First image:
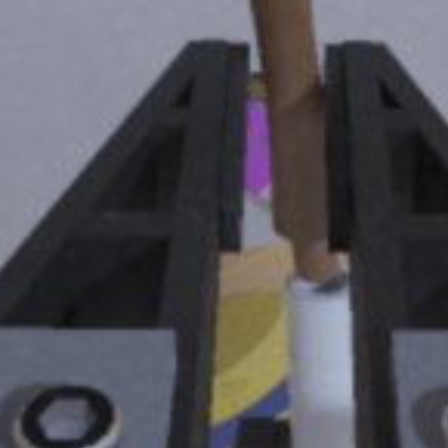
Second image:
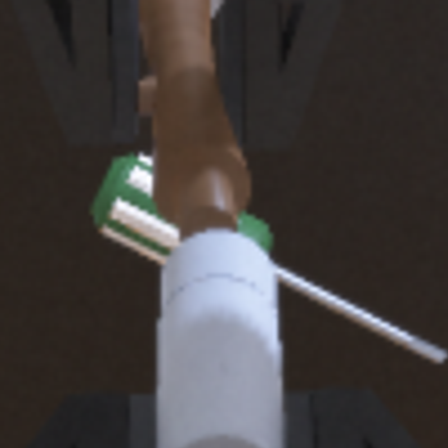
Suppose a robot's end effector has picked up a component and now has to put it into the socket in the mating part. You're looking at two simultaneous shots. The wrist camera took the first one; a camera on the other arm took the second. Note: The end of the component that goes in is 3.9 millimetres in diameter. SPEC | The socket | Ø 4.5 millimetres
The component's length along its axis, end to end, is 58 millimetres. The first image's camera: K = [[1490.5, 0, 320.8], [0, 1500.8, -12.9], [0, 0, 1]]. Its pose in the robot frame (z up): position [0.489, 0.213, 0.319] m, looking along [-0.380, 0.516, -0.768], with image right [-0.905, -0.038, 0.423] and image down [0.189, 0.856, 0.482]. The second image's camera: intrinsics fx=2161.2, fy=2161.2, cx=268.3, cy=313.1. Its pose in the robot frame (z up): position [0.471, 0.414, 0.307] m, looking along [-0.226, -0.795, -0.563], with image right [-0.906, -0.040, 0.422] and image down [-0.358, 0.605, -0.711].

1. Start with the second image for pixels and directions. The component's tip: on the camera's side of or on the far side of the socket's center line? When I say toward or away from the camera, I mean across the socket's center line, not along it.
camera's side
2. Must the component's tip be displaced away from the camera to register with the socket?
yes
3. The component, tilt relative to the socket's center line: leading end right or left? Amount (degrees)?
right, 5°
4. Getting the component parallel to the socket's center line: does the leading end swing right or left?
left
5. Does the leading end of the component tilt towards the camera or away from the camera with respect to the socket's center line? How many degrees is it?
away, 5°
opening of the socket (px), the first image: [324, 279]
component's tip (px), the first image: [317, 269]
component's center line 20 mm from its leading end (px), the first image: [290, 70]
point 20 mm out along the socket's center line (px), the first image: [318, 75]
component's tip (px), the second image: [208, 231]
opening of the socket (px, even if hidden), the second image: [218, 278]
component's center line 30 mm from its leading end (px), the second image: [175, 26]
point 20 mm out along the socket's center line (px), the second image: [216, 147]
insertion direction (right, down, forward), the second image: [0.03, 0.48, -0.88]
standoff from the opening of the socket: 0.0024 m
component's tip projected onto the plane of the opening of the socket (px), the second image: [208, 248]
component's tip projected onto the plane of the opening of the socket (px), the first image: [318, 293]
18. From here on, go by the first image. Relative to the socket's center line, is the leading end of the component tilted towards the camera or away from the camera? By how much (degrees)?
away, 5°
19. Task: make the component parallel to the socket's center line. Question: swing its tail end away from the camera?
yes
